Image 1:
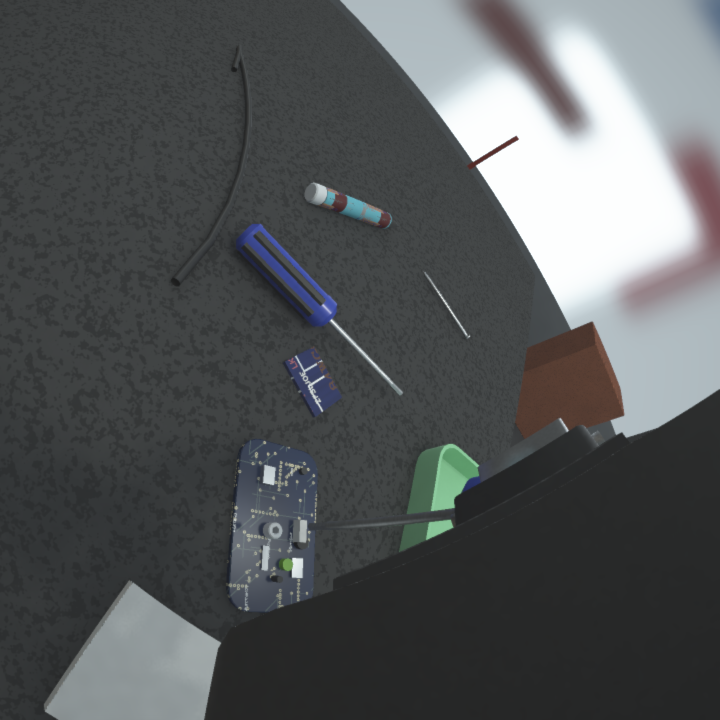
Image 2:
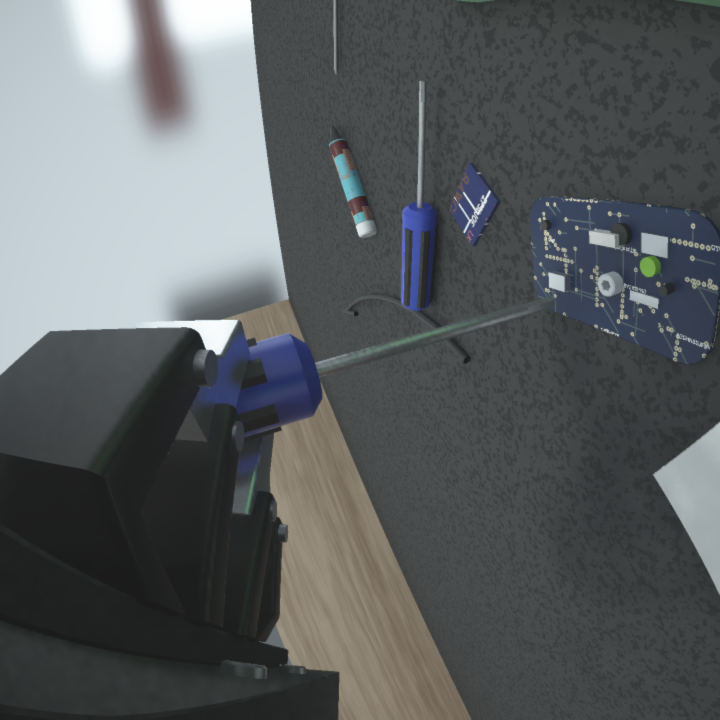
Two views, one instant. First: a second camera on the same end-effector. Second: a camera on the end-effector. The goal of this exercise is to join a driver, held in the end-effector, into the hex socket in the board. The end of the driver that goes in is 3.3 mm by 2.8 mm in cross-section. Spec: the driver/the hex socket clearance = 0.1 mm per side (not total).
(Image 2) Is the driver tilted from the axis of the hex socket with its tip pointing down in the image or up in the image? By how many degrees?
2° down
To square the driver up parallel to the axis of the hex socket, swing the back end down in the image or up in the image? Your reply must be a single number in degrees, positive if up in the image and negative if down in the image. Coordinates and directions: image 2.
-2
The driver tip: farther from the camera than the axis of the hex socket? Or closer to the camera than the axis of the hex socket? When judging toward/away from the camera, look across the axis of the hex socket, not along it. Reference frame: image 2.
farther
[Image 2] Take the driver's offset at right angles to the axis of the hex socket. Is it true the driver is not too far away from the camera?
No
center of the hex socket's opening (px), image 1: (276, 530)
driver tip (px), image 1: (310, 526)
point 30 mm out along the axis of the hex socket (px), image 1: (321, 528)
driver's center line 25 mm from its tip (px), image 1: (358, 523)
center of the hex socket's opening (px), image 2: (605, 285)
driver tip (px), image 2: (551, 302)
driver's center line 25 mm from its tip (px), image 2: (478, 323)
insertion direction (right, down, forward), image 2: [0.93, -0.30, 0.22]
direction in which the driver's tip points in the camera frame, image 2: [0.93, -0.27, 0.24]
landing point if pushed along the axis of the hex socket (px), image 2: (603, 284)
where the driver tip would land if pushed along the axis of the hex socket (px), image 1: (276, 528)
